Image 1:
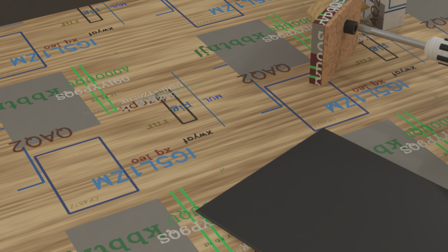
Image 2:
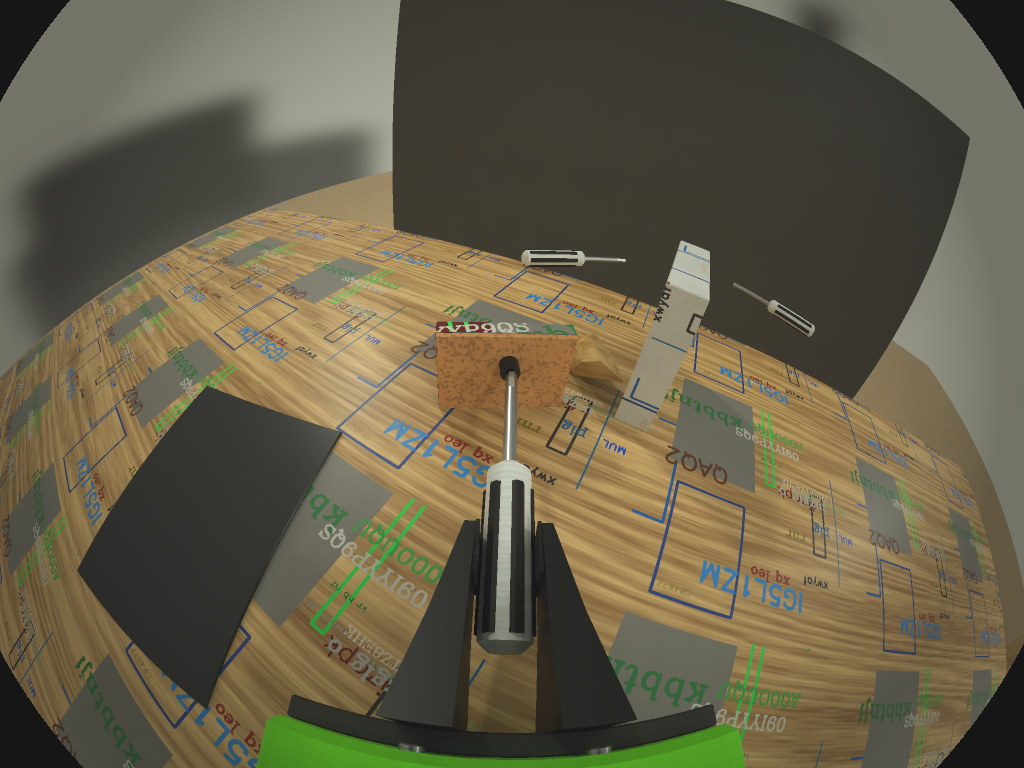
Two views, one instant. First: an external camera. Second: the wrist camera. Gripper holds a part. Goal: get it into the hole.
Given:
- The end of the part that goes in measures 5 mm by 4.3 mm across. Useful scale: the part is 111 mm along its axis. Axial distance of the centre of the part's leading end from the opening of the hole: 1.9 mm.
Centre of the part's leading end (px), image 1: [358, 27]
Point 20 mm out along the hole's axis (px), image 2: [515, 406]
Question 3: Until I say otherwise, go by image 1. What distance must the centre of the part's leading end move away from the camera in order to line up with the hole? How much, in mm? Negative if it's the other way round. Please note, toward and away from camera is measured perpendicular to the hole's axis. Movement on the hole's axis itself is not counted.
0.3
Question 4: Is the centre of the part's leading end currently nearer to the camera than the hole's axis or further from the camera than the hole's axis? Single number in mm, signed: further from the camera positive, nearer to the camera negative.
-0.3
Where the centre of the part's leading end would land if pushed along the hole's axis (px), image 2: [511, 371]
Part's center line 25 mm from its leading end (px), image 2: [510, 416]
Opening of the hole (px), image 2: [510, 373]
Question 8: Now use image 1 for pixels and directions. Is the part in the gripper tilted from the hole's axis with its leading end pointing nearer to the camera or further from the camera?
Further
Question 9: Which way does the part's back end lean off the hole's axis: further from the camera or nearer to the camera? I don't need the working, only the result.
Nearer
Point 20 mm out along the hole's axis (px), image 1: [384, 34]
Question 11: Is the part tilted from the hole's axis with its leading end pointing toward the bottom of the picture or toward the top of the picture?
Up
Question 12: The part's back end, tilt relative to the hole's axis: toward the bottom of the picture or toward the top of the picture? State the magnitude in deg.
3 degrees down
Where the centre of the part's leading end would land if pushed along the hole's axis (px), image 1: [355, 26]
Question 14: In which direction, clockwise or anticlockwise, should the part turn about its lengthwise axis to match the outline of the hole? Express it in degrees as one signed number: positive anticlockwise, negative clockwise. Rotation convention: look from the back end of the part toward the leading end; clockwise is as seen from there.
-3
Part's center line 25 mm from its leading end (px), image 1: [393, 37]
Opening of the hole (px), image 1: [355, 28]
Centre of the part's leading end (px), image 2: [511, 374]
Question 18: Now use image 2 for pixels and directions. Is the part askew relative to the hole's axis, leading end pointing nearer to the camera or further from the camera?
Further
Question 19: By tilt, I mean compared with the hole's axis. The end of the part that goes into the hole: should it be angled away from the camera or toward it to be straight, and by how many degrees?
Toward the camera, 2°
